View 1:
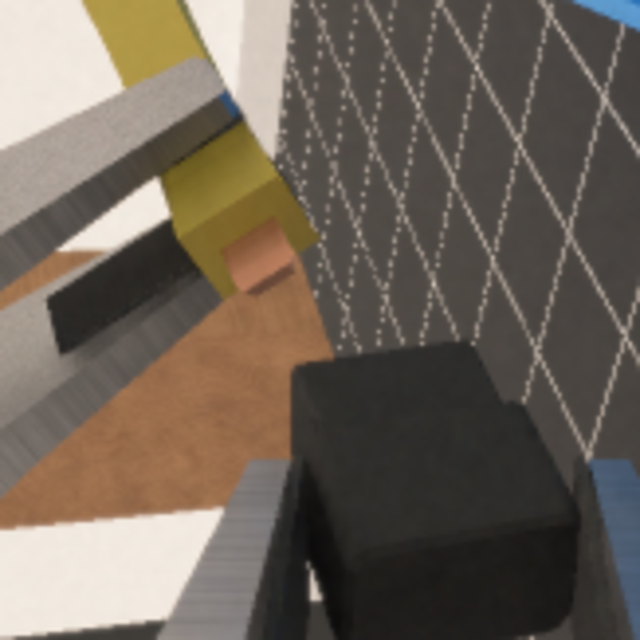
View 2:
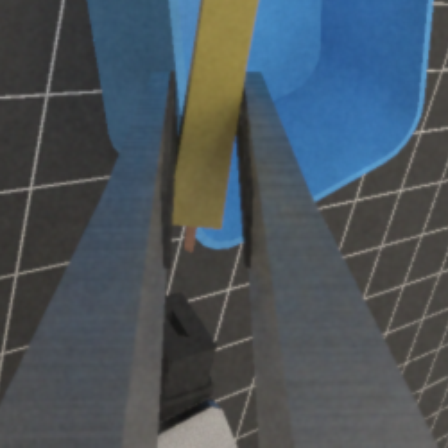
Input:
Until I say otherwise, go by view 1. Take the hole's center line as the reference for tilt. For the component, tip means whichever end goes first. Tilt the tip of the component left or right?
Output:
Left

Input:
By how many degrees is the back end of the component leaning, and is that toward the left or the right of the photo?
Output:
3°, toward the left.

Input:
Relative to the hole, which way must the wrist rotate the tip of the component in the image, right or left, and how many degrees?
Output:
Left, 3 degrees

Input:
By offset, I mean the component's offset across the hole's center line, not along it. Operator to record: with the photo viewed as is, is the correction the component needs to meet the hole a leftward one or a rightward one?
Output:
Rightward

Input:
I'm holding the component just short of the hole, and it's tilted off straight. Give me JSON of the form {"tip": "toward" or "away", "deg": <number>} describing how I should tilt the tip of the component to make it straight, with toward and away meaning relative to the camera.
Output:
{"tip": "away", "deg": 4}

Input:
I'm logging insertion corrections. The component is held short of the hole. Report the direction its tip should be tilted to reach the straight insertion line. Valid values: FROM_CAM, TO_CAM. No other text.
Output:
FROM_CAM

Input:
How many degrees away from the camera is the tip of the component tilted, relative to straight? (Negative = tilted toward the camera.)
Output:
-4°

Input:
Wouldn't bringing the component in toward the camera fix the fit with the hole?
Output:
Yes

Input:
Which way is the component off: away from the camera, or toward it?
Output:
away

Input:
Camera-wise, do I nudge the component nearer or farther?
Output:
nearer
